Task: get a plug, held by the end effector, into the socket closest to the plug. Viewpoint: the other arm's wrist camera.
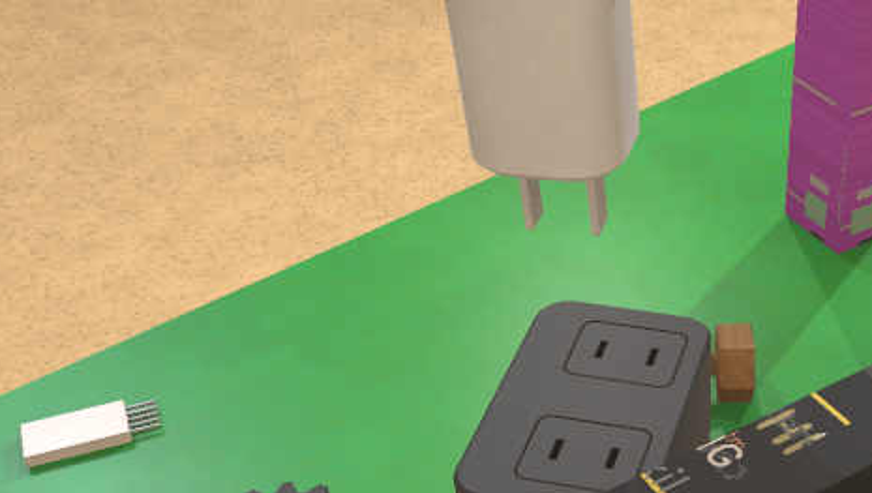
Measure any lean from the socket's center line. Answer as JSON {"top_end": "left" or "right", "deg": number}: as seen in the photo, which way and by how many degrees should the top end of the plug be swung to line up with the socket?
{"top_end": "right", "deg": 2}
